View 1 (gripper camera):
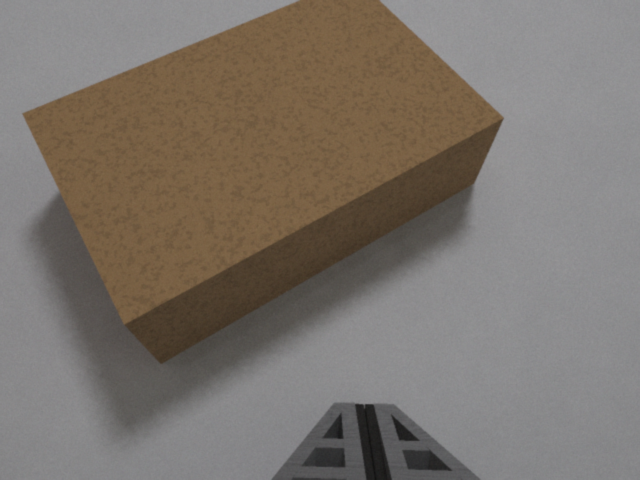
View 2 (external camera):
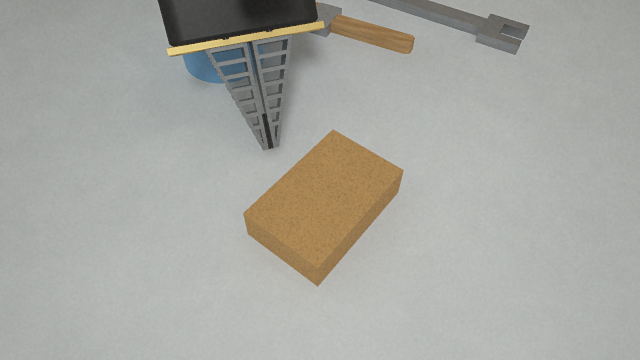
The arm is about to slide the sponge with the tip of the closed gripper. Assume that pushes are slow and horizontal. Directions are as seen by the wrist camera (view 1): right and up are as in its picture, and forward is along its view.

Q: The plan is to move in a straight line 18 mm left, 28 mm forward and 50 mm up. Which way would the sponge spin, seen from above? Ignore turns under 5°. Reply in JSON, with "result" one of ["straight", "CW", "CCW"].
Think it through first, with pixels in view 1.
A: The push goes from (363, 426) to (289, 213).
In view 1, it goes mostly up.
The center of mass is at (267, 151). Projected to the push's height, it's at (269, 167).
The push's line passes through the center of mass.
Pushing up, through the center of mass, slides it with almost no turn.
Answer: {"result": "straight"}

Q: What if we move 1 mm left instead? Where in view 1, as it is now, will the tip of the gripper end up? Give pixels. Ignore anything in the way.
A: (357, 426)
